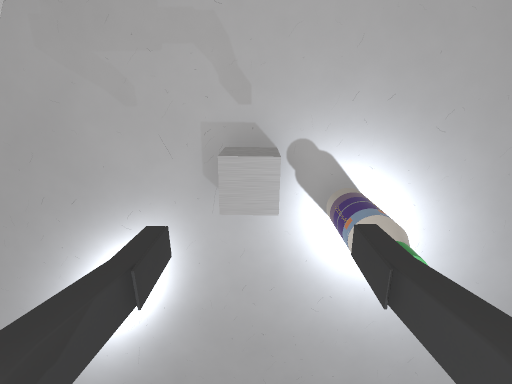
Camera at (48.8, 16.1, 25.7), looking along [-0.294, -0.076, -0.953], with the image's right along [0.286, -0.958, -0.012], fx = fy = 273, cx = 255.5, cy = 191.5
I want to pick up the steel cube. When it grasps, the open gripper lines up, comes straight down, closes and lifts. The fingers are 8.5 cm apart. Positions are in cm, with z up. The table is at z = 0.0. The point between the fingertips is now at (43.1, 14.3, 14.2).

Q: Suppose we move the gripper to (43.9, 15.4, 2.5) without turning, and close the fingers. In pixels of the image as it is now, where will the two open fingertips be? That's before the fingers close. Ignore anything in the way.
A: (201, 165) and (299, 164)

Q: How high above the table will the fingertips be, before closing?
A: 2.5 cm

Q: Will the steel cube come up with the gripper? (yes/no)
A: yes

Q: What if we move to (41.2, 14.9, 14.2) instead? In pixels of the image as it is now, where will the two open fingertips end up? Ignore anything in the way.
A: (150, 271) and (325, 270)

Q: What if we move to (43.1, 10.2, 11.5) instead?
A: (254, 237) and (403, 236)

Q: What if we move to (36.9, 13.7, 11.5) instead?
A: (174, 306) and (308, 306)

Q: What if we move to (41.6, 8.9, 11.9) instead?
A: (269, 268) and (417, 267)

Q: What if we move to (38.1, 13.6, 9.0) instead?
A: (189, 269) and (310, 268)

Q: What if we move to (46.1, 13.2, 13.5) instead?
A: (209, 183) and (393, 182)

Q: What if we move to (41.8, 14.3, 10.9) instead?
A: (183, 232) and (326, 231)

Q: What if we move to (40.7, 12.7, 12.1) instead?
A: (201, 266) and (350, 265)
